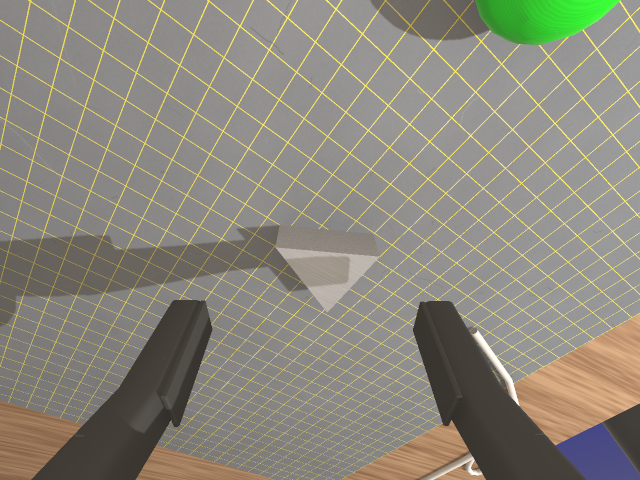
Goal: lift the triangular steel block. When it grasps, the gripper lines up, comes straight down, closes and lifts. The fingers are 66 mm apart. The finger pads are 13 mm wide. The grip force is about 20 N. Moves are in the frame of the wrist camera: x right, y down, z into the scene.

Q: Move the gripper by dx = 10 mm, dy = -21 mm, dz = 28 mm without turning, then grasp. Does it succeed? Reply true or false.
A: true
